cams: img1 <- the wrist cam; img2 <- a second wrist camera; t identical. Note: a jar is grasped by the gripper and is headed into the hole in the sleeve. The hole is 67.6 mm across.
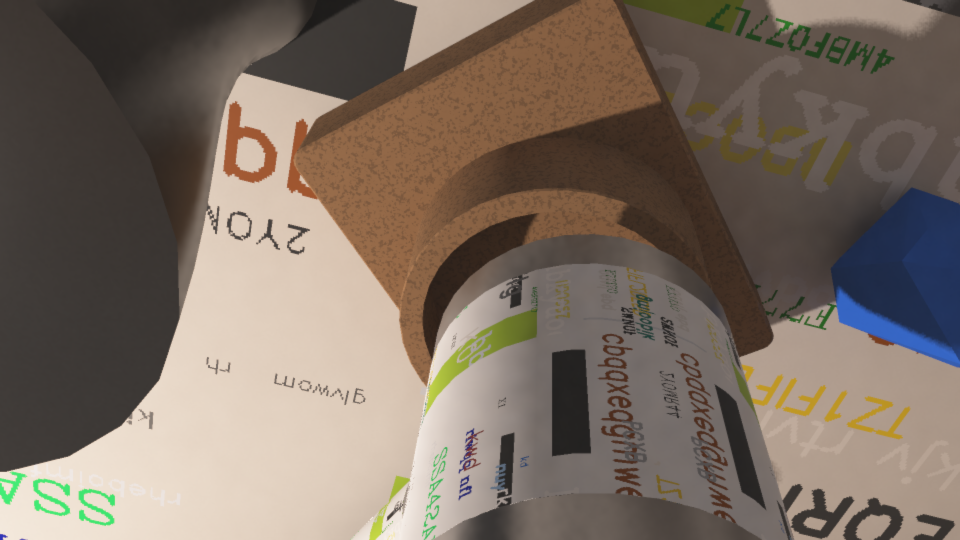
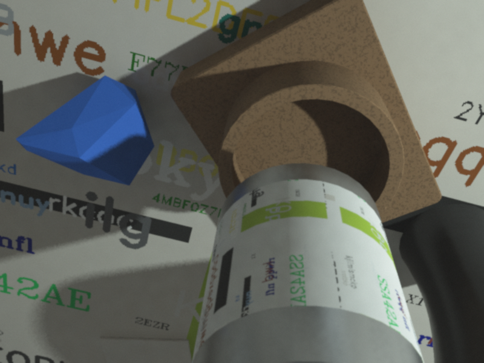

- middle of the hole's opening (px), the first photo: [555, 329]
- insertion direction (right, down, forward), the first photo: [0.07, -0.54, 0.84]
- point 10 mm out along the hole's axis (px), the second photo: [310, 184]
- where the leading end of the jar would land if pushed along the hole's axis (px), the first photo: [578, 291]
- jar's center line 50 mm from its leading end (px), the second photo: [302, 329]
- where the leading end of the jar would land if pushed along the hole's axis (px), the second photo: [295, 194]

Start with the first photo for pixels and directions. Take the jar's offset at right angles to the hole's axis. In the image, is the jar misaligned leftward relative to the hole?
No

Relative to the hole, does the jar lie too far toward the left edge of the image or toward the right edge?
It lies too far toward the right edge.
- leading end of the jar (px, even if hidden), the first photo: [581, 355]
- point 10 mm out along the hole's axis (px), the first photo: [555, 353]
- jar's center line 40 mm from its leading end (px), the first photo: [588, 493]
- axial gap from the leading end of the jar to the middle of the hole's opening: 25 mm
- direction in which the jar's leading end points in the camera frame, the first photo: [0.07, -0.54, 0.84]
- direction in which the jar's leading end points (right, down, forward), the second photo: [0.07, -0.54, 0.84]
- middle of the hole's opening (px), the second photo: [309, 172]
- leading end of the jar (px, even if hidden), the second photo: [297, 229]
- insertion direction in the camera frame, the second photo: [0.07, -0.54, 0.84]

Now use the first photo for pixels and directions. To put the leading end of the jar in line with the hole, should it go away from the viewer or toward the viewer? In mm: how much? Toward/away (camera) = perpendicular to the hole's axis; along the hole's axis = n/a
away, 11 mm
